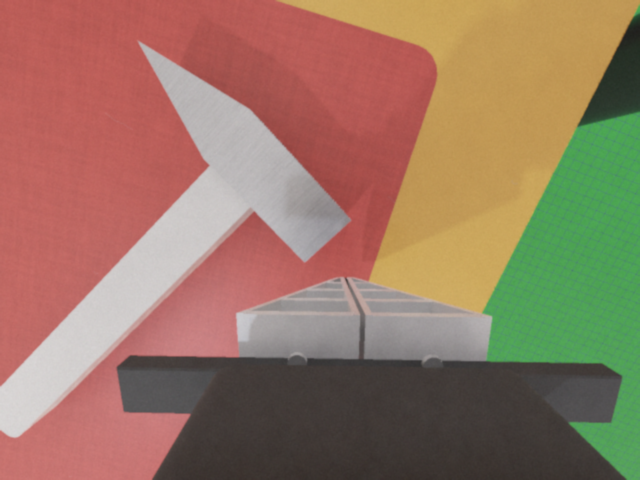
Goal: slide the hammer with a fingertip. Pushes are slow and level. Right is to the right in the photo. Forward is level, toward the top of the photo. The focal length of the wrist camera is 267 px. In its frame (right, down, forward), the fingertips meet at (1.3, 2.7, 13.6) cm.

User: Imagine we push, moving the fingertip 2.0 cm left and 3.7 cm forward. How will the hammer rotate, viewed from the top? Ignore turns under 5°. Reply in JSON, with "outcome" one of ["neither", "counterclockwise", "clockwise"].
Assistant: {"outcome": "counterclockwise"}

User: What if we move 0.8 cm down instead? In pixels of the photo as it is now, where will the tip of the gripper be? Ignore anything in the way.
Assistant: (344, 287)

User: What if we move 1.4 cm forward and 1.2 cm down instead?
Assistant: (344, 259)
